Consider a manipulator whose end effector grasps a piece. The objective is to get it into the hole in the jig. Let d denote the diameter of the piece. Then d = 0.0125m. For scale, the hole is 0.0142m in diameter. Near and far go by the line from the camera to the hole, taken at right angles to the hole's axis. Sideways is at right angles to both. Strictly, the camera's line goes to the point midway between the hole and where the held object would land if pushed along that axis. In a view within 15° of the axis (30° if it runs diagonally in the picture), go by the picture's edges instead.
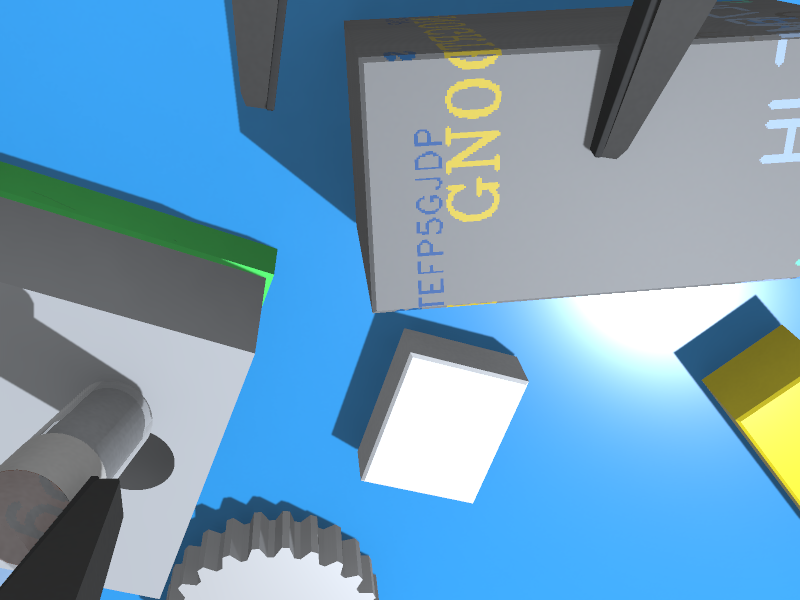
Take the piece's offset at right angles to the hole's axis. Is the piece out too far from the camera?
No

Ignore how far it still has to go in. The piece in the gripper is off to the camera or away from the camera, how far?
To the camera, 10 mm.

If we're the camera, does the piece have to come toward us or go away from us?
away from us

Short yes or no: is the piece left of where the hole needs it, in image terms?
Yes

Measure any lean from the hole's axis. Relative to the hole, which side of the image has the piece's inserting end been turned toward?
Right

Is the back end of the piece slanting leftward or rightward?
It slants leftward.

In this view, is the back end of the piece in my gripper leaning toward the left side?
Yes

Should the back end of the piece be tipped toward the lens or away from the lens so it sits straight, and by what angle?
Away from the lens, 17°
